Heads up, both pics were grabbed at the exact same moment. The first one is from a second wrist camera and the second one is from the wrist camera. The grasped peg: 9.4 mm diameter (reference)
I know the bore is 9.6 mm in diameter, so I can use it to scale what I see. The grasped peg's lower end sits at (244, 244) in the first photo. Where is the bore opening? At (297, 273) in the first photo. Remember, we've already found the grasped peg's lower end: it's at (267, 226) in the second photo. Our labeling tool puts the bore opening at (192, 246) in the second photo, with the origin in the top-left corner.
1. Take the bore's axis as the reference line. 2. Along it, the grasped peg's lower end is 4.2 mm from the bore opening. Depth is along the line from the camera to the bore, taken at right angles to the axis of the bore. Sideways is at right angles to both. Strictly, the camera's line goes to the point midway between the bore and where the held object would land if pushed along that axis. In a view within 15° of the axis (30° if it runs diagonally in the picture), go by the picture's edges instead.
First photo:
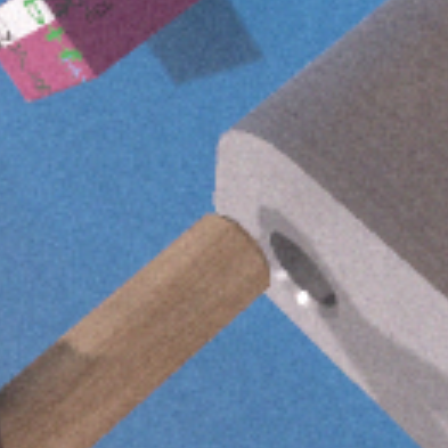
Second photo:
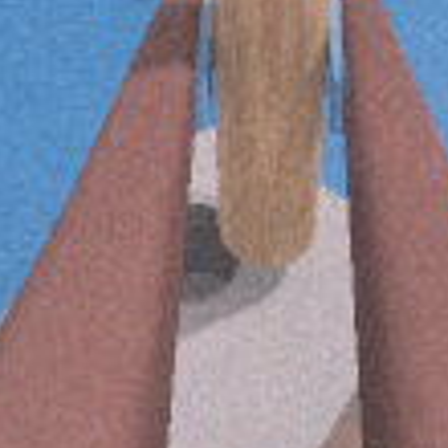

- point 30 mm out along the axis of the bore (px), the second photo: (183, 87)
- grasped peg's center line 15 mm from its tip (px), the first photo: (136, 338)
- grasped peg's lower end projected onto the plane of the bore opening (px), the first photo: (272, 219)
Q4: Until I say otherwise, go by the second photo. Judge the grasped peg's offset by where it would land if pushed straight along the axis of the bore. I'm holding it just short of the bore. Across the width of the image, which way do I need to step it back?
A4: To the left.
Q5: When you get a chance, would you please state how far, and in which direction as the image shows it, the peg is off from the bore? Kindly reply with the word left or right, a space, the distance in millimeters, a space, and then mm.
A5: right 7.3 mm
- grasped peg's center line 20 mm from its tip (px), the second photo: (269, 121)
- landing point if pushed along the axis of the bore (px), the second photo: (267, 245)
